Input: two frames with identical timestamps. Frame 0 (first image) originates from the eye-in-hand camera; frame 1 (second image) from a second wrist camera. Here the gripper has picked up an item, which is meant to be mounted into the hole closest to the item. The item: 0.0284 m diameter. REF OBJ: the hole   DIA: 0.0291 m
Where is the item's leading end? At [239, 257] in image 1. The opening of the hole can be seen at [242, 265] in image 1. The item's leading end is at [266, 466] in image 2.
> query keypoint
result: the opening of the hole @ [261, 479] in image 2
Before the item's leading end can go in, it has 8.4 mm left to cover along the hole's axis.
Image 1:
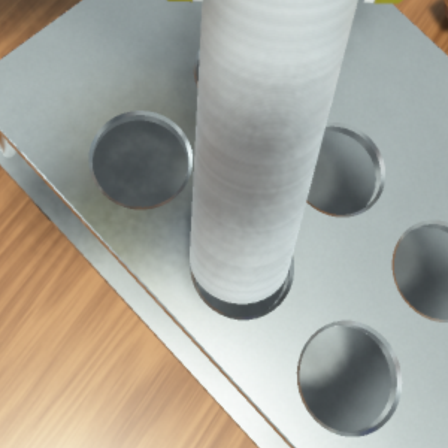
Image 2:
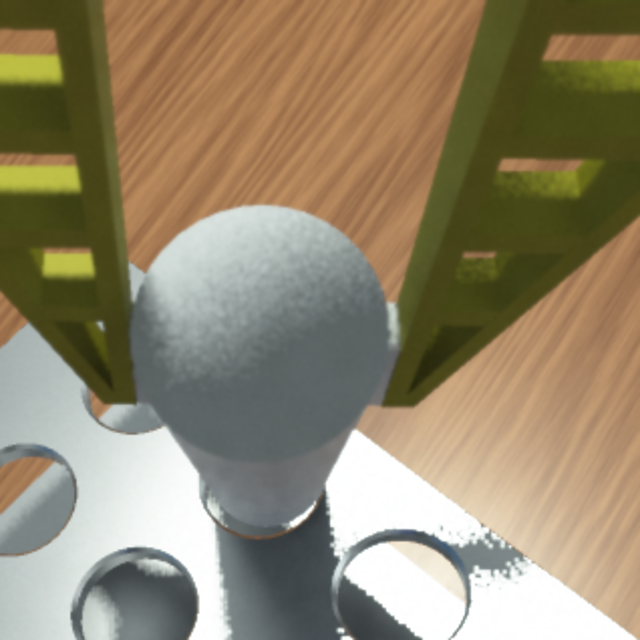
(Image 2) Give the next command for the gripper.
Tilt the item's back end 20° away from the camera, pivoting on its tip. Shift the item 2 mm left and 1 mm away from the camera. Then guide it straight in.
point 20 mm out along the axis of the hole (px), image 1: [256, 252]
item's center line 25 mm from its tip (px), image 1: [247, 208]
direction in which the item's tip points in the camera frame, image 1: [-0.07, 0.66, 0.75]
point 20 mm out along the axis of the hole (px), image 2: [250, 441]
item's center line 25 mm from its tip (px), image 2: [265, 452]
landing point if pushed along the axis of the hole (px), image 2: [270, 481]
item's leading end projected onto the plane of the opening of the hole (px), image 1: [234, 262]
